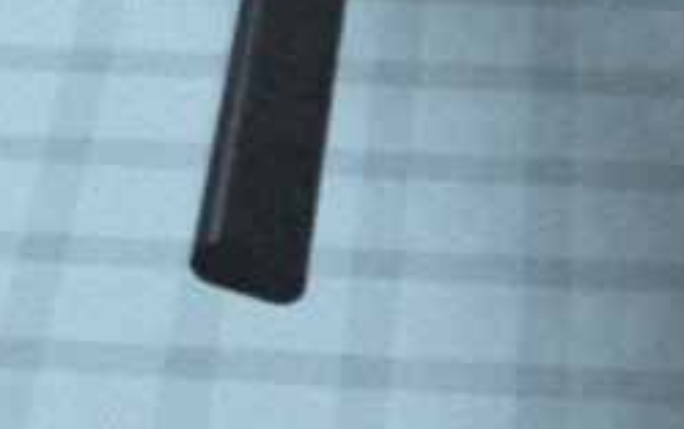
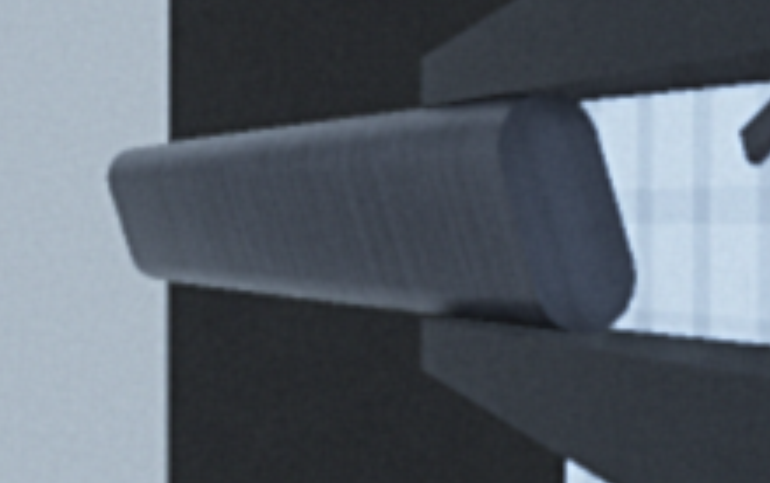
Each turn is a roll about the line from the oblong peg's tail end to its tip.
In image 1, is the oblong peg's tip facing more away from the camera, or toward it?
Toward

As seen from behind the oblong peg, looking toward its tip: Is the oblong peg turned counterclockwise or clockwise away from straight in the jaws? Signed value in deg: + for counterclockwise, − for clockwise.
18
